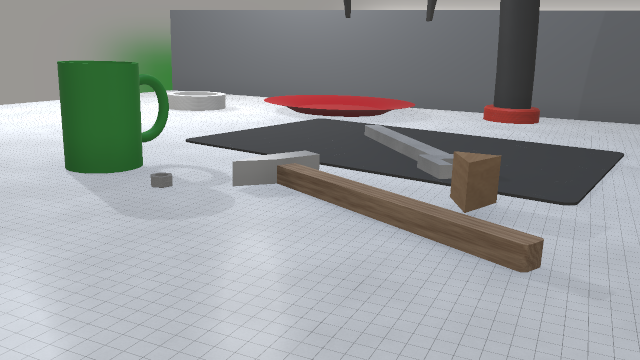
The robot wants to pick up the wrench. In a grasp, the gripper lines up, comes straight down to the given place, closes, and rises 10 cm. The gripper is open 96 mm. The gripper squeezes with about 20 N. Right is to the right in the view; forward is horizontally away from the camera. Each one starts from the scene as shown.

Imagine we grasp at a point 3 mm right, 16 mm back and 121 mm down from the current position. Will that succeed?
No

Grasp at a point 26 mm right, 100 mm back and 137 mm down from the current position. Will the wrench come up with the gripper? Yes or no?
Yes

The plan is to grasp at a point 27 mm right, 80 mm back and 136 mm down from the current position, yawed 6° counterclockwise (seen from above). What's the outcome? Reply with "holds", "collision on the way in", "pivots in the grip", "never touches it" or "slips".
holds

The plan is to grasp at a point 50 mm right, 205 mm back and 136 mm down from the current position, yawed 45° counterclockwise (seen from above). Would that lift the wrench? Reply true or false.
false

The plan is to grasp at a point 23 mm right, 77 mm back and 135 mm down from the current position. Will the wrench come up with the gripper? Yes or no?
Yes

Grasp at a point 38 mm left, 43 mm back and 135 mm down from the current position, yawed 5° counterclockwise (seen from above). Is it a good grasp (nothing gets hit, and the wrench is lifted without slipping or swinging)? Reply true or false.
false

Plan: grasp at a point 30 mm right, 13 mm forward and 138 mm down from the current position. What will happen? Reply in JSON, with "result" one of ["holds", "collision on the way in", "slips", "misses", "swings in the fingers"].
{"result": "swings in the fingers"}

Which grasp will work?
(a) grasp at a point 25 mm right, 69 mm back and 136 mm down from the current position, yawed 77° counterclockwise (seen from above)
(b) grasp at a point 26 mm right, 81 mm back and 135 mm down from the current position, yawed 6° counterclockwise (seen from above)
(b)
